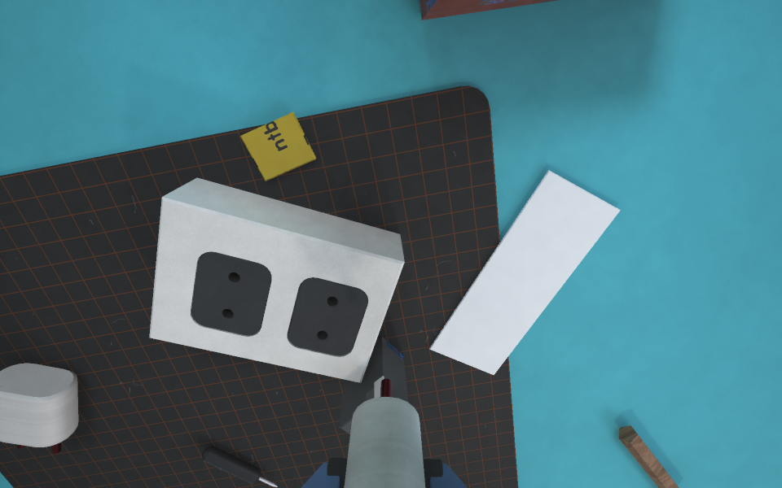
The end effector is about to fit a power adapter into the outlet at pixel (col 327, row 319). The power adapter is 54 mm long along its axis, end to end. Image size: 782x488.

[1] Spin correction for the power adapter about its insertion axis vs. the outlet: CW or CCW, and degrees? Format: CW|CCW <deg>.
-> CW 16
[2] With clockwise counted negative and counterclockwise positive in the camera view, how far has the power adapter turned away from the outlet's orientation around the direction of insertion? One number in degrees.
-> +16°
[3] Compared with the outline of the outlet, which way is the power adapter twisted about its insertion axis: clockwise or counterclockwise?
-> It's twisted counterclockwise.
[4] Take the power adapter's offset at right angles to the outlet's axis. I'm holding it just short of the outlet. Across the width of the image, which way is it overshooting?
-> To the right.
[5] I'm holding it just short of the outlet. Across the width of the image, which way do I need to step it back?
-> To the left.
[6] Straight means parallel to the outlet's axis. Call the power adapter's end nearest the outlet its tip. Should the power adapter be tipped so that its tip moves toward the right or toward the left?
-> Its tip should move toward the left.
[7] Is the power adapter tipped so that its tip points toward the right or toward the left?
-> Its tip points toward the right.
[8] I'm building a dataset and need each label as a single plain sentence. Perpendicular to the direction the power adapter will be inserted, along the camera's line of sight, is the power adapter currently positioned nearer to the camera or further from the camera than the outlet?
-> It is positioned further from the camera.
